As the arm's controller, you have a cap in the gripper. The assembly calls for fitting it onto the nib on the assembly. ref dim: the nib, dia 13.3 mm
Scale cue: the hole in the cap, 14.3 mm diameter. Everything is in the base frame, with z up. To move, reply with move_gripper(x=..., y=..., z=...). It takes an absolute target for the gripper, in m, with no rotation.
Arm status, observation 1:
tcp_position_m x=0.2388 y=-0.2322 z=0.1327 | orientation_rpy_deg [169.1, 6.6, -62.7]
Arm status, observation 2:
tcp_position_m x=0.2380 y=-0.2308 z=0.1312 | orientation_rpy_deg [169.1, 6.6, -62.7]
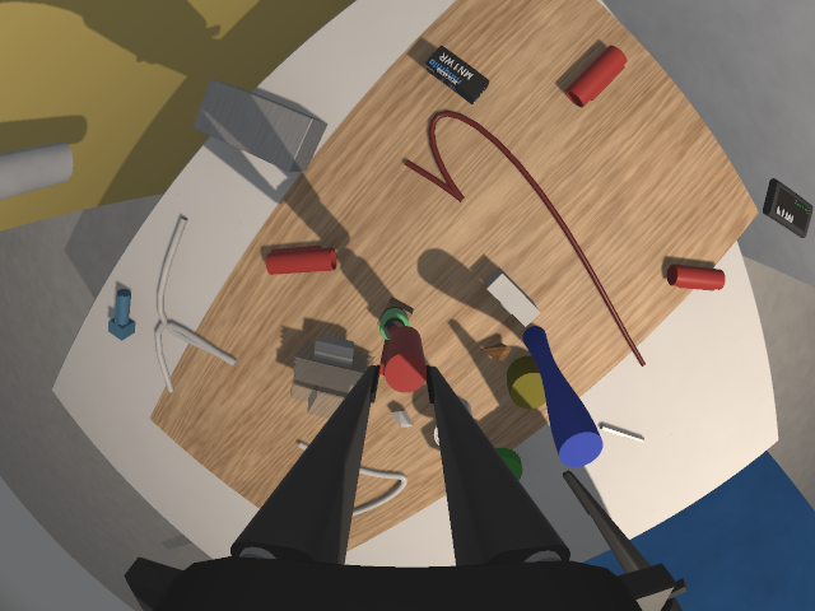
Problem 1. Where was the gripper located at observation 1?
x=0.2388 y=-0.2322 z=0.1327
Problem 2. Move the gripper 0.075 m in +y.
move_gripper(x=0.2380, y=-0.1558, z=0.1312)
